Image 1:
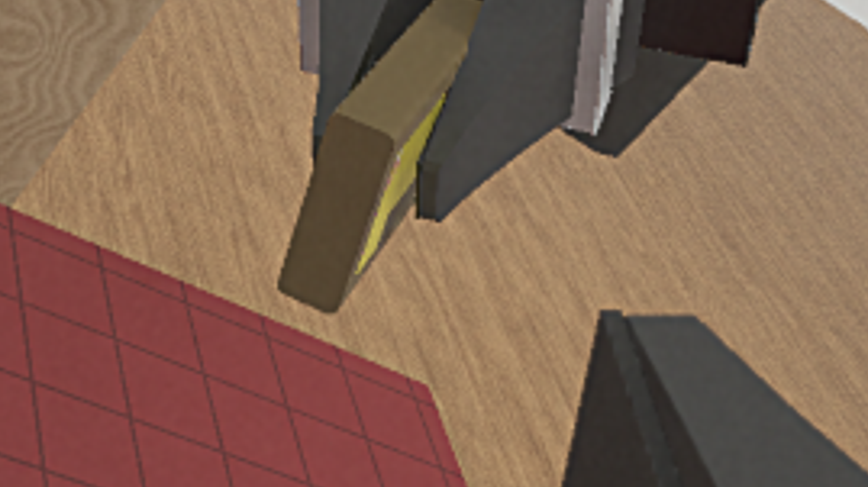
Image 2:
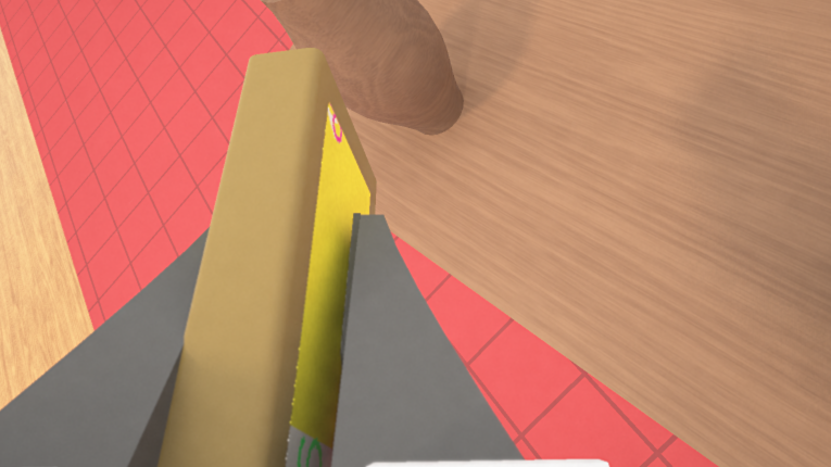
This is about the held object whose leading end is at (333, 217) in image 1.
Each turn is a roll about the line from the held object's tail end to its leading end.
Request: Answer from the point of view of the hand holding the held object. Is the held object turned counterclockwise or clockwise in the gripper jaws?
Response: Counterclockwise
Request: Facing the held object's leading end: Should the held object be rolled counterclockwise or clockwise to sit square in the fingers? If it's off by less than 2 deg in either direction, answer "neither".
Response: Counterclockwise
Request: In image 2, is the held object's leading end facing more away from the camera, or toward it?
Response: Away
